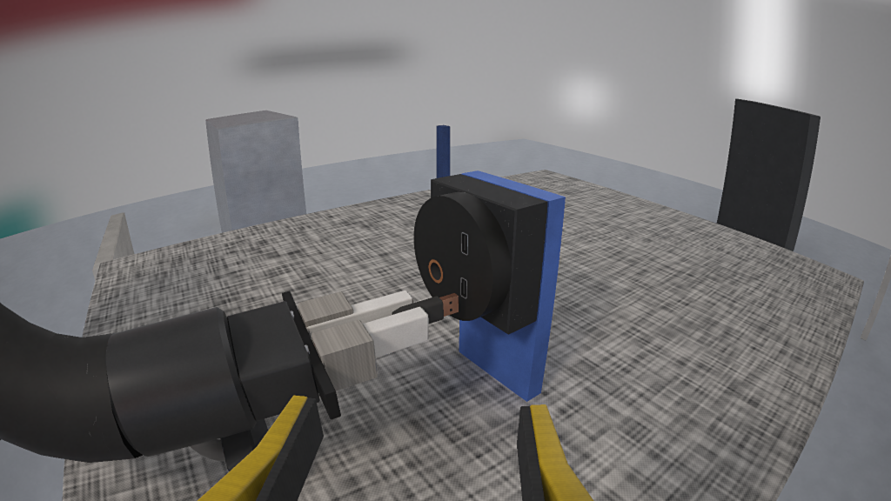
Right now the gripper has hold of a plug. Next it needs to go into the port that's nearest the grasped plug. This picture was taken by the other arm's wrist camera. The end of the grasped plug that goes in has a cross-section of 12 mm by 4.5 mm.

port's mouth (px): (463, 288)
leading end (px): (456, 302)
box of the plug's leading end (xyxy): [454, 292, 458, 311]
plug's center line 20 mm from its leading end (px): (428, 311)
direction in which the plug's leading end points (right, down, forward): [0.87, -0.23, 0.44]
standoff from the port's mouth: 6.8 mm
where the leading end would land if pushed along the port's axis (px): (465, 299)

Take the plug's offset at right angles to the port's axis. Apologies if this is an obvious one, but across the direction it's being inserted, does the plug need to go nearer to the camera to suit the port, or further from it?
nearer

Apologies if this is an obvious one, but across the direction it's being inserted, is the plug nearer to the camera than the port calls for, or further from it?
further

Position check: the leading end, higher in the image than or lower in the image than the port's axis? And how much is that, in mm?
lower, 6.9 mm

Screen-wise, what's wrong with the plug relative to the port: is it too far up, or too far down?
It's too far down on the screen.

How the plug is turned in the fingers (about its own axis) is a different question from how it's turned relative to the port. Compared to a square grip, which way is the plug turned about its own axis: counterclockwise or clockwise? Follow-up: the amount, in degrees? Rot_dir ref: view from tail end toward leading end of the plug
counterclockwise, 5.4°

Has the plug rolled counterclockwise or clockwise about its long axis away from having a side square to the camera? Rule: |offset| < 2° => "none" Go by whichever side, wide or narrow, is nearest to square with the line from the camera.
clockwise
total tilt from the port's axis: 7.8°
